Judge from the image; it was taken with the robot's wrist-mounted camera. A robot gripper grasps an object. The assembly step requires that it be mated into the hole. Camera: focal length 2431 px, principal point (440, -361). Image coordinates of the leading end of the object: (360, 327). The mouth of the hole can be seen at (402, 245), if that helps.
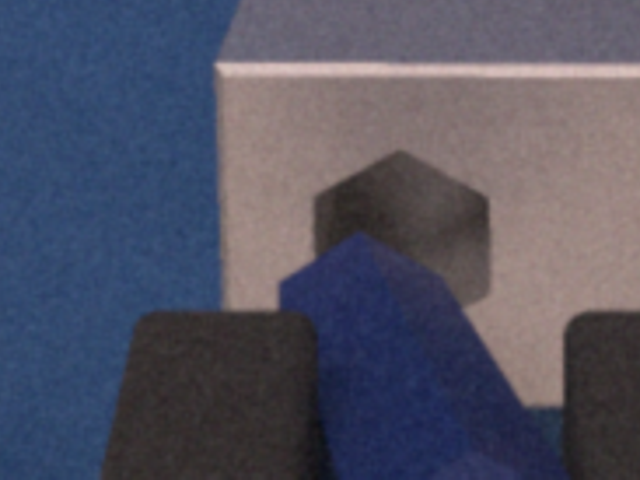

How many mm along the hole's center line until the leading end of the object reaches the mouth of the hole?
13 mm
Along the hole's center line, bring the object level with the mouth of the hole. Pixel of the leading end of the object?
(376, 242)
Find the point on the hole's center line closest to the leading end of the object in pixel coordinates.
(388, 331)
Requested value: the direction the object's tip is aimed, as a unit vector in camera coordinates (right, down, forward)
[-0.13, 0.05, 0.99]
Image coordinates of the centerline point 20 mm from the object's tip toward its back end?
(396, 409)
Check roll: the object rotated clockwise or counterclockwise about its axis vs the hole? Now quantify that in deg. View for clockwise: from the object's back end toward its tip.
0.7° clockwise
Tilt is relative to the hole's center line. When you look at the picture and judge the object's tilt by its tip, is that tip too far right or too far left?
The tip is too far left.
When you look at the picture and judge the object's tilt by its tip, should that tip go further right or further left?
The tip should go further right.
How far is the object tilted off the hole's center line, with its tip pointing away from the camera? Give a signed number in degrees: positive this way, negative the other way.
14.9
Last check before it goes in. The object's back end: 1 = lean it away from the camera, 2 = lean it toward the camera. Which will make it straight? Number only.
1
